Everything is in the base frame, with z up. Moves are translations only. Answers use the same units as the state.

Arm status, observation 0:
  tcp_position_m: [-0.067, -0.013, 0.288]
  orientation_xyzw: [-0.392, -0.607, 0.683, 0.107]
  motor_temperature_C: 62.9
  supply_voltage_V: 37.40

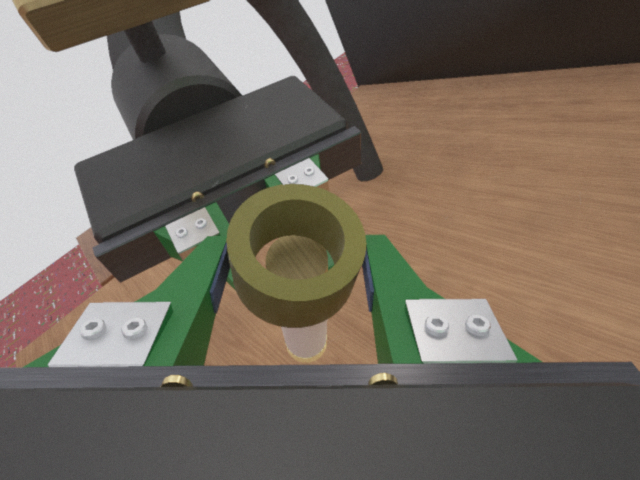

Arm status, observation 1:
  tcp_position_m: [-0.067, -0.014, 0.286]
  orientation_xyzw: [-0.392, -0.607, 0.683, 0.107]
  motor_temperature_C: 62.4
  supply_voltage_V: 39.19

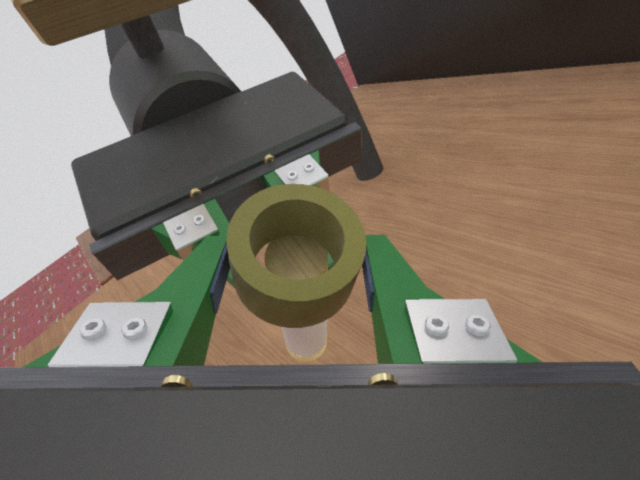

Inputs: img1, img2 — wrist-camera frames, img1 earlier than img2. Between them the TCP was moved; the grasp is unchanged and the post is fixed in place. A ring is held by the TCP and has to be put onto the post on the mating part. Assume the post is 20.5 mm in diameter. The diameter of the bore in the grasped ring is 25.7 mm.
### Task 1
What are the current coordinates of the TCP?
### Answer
[-0.067, -0.014, 0.286]
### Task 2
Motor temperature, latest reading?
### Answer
62.4 C
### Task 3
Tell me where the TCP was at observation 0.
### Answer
[-0.067, -0.013, 0.288]
